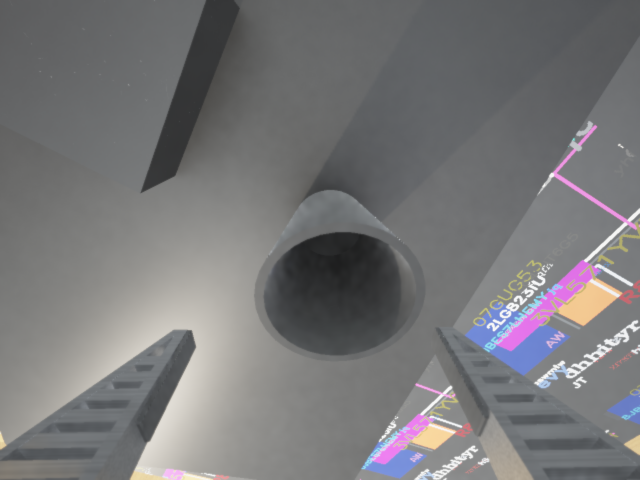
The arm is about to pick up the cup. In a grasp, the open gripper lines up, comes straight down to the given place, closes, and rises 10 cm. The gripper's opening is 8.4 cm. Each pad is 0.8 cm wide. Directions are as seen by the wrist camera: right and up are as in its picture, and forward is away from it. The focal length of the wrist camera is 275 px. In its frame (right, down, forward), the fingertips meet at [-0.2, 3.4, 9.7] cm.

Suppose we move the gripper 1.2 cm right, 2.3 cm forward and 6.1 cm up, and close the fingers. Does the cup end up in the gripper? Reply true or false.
false

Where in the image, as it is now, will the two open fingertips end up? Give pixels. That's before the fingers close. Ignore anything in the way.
[246, 179] and [437, 179]
